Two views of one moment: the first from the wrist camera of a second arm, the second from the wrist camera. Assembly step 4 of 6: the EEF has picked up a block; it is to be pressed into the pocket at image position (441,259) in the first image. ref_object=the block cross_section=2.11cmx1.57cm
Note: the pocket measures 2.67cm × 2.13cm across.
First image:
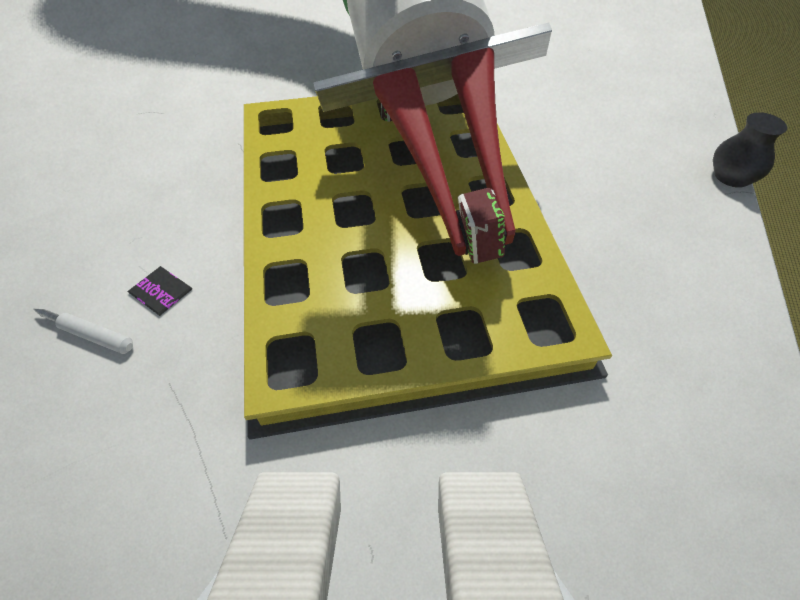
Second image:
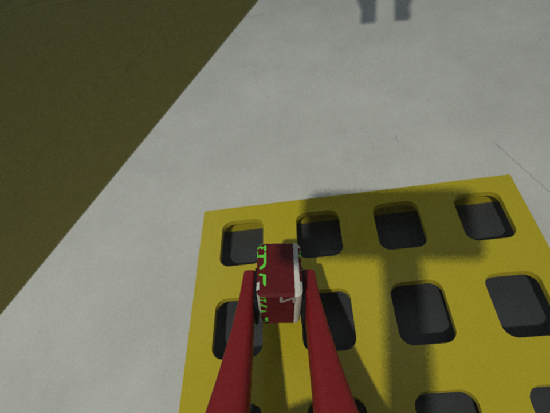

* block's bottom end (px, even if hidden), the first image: (482, 245)
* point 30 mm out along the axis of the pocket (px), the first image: (445, 214)
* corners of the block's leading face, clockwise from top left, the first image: (463, 234), (491, 227), (503, 256), (473, 263)
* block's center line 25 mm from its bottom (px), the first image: (480, 205)
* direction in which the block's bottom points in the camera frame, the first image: [0.17, 0.60, 0.79]
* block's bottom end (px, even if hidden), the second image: (279, 298)
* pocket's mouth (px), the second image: (327, 318)
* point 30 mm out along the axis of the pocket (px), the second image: (321, 284)
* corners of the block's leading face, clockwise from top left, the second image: (262, 276), (295, 276), (297, 321), (262, 321)
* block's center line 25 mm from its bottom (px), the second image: (279, 268)
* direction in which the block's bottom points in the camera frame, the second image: [0.01, 0.60, 0.80]
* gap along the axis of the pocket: 11.9 mm
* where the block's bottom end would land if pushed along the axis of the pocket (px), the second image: (284, 310)
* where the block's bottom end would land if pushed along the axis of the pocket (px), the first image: (479, 262)
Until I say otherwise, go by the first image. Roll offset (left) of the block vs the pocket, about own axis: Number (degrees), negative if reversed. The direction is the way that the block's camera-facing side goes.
0
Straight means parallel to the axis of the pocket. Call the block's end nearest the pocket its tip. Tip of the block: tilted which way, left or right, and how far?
9° to the right
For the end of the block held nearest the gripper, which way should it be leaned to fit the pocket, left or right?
right
